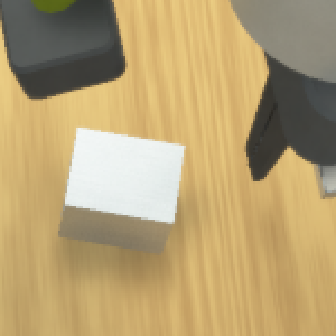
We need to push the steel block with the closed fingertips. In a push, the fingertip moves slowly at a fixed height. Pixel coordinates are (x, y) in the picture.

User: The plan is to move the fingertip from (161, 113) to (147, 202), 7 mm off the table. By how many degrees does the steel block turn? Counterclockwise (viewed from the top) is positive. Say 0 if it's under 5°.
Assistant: -41
